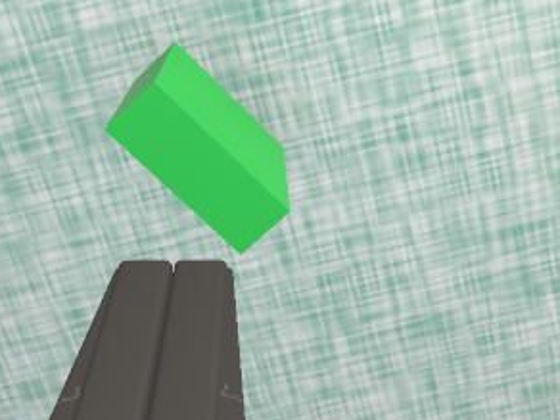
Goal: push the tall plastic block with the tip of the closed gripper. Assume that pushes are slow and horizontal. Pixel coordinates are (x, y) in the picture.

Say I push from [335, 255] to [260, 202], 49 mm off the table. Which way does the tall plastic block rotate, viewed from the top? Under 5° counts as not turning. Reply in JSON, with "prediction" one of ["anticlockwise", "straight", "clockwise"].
{"prediction": "straight"}
